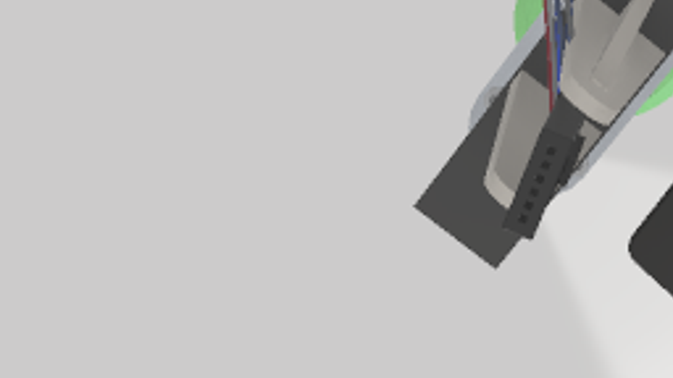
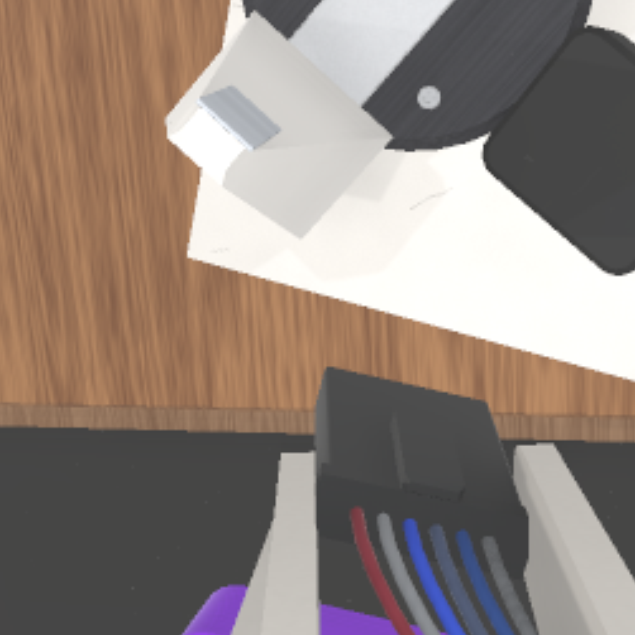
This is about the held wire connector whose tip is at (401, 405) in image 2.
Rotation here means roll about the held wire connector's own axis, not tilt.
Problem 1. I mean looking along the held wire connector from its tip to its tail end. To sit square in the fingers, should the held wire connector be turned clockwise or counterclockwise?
Clockwise

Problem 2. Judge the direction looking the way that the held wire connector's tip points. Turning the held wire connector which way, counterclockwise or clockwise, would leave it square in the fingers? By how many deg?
Counterclockwise, 15 degrees

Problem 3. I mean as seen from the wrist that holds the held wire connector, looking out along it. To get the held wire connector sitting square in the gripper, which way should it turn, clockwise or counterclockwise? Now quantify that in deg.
Counterclockwise, 15 degrees
